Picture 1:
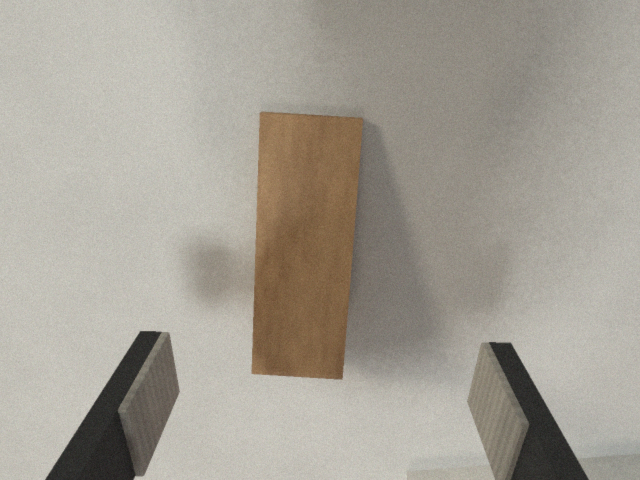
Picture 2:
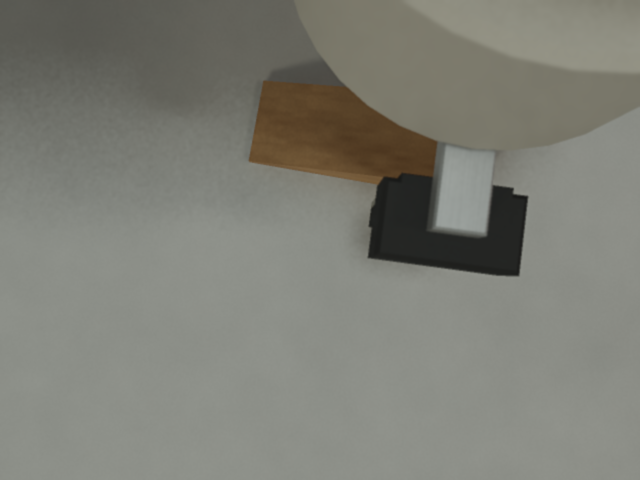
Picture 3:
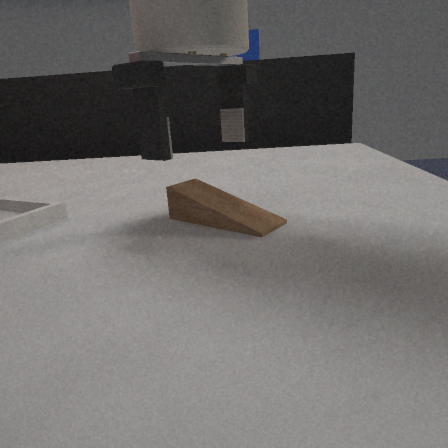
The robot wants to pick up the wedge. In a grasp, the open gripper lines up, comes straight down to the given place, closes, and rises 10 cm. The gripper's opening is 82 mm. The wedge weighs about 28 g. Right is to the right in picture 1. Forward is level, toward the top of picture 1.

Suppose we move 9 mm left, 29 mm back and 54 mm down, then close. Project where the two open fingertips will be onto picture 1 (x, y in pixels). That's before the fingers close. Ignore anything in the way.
(207, 324) and (402, 330)

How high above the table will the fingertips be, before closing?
3 mm

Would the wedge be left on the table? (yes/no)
no
